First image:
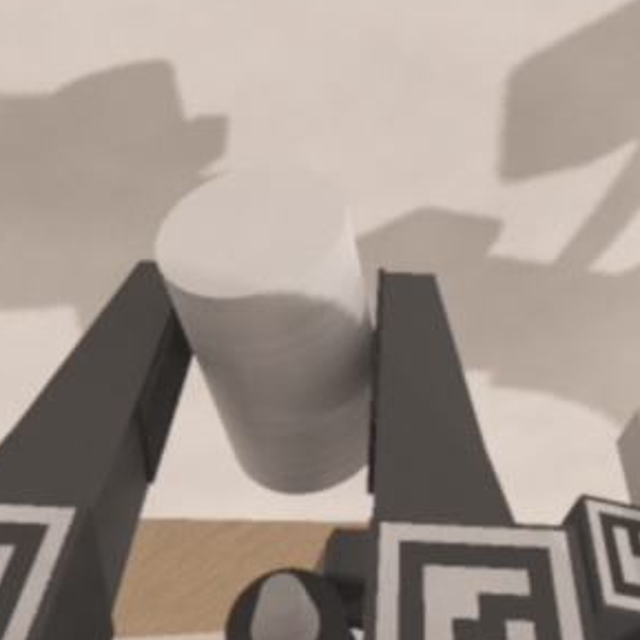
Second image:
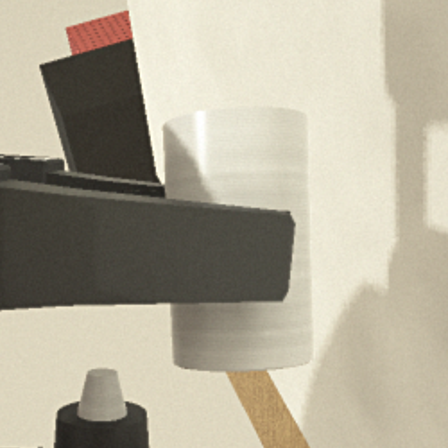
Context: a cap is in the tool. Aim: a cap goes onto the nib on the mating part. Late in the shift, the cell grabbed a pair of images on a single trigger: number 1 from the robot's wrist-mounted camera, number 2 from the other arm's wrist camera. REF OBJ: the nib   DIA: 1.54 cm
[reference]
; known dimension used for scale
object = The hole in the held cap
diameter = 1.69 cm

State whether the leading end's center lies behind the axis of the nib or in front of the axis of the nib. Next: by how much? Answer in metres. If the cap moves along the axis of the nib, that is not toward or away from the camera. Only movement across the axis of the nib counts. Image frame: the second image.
0.0016 m in front
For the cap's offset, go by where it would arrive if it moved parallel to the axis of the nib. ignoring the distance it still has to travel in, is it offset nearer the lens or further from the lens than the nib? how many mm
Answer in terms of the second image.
nearer the lens, 1.6 mm
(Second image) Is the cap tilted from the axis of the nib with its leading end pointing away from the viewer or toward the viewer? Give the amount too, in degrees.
7° toward
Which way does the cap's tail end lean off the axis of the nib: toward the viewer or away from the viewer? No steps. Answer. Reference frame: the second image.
Away
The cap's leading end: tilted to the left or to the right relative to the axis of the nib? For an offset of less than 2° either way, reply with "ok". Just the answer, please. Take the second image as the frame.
Right
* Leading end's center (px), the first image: (311, 421)
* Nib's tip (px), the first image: (281, 593)
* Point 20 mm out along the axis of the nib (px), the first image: (265, 478)
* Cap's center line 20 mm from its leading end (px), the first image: (279, 317)
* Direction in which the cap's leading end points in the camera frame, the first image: [0.13, 0.82, 0.56]
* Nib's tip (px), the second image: (102, 372)
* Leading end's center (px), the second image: (242, 361)
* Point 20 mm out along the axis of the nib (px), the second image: (103, 239)
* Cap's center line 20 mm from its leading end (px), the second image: (238, 225)
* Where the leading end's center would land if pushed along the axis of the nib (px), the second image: (241, 378)
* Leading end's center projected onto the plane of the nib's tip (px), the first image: (312, 435)
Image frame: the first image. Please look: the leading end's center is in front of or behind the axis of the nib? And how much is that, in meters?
0.0203 m behind
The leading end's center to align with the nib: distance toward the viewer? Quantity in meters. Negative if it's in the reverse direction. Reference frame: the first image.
0.0203
